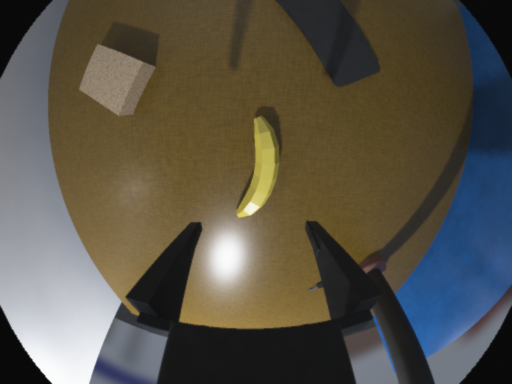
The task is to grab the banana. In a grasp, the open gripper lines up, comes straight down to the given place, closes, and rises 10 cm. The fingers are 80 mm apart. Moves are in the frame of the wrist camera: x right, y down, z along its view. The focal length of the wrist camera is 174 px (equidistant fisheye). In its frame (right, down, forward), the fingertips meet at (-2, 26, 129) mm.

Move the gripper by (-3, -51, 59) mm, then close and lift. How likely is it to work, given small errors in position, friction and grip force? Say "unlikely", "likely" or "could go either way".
could go either way
